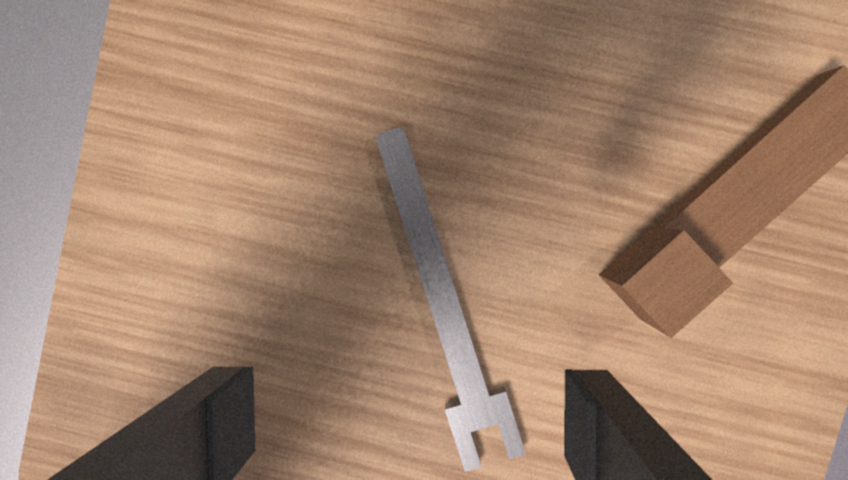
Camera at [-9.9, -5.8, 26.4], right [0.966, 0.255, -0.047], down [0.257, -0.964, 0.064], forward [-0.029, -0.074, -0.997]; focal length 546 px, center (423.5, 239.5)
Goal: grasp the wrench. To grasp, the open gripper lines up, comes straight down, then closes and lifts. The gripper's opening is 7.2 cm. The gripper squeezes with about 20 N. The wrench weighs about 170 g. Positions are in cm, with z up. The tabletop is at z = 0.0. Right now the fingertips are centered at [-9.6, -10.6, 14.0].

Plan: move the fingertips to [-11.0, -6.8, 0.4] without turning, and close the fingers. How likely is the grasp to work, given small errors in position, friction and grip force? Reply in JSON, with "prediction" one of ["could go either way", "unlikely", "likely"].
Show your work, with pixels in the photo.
Open fingertips: [346, 220] and [497, 219]
Their height above the table: 0.4 cm
Way in: clear.
The fingers overlap it by 0.4 cm from their tips.
Width at the pads: 2.0 cm
Once gripped, the pads press on it head-on.
Weight: about 170 g
Center of mass: [447, 313], 4.7 cm horizontally from the middle of where it's gripped
The pads can hold that.
Answer: {"prediction": "likely"}

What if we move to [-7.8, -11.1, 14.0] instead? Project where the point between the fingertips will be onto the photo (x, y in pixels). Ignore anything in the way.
[479, 450]

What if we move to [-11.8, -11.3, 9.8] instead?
[345, 361]

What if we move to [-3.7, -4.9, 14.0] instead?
[728, 236]

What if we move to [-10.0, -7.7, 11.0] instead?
[428, 270]

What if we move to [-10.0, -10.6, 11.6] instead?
[399, 372]

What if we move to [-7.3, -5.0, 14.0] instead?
[569, 199]
